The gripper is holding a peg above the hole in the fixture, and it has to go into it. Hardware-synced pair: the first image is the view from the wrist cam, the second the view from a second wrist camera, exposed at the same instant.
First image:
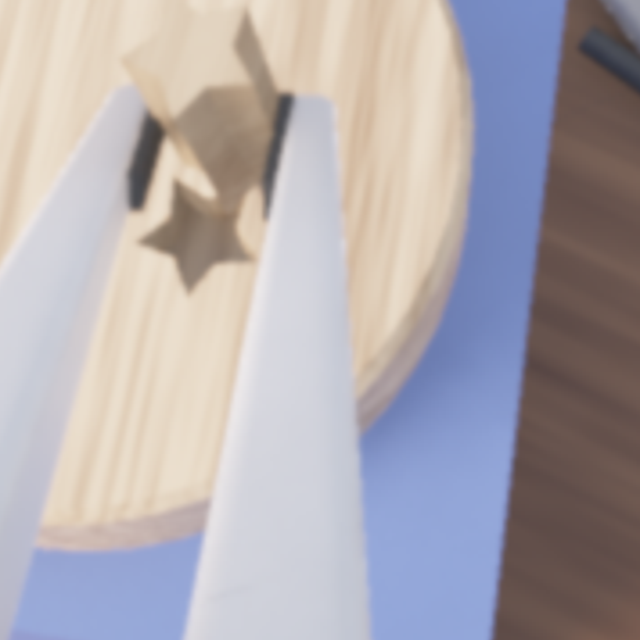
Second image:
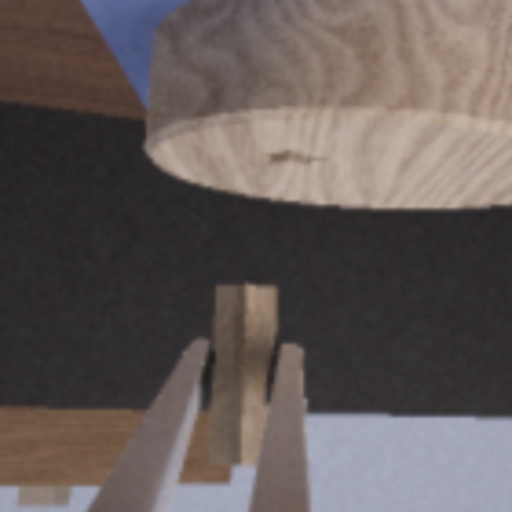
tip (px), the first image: [242, 157]
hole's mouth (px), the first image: [201, 232]
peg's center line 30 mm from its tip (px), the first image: [200, 70]
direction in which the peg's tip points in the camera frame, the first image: [0.07, 0.39, 0.92]
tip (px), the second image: [246, 287]
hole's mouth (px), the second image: [289, 158]
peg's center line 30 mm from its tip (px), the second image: [240, 435]
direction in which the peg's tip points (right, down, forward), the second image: [0.03, -0.99, 0.15]
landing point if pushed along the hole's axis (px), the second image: [254, 157]
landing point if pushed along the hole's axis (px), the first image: [262, 230]
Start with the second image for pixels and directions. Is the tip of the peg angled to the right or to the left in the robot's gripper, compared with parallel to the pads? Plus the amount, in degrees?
left, 1.9°
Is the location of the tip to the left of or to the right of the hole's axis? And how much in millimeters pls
left, 7 mm
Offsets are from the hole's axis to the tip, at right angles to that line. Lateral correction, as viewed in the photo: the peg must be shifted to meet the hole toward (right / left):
Right
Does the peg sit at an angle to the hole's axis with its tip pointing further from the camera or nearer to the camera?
further
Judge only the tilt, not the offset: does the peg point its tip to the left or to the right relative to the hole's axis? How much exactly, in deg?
left, 1.5°
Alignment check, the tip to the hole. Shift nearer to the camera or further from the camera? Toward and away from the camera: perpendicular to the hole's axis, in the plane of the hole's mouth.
nearer
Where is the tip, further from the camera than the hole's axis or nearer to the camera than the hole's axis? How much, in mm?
further, 1 mm
